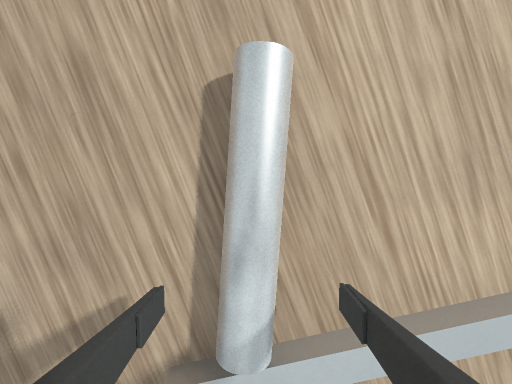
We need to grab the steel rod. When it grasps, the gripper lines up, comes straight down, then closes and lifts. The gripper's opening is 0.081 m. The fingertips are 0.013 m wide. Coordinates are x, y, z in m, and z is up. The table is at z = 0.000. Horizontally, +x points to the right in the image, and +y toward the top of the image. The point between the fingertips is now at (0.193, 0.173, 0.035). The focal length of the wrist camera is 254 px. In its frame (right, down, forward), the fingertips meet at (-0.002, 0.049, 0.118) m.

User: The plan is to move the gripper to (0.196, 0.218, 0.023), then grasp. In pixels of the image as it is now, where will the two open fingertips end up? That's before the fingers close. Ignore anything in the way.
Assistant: (176, 199) and (338, 198)

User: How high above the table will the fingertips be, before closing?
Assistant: 0.023 m

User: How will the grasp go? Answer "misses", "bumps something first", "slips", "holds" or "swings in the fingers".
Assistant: slips

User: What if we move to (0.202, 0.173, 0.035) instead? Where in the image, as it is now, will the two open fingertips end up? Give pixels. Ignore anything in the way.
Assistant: (184, 298) and (358, 295)

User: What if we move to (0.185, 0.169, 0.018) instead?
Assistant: (160, 291) and (312, 289)

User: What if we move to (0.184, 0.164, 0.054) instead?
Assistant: (125, 343) and (331, 339)

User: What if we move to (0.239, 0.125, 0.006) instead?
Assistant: (261, 354) and (398, 351)

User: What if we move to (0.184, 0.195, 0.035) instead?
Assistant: (142, 251) and (319, 248)
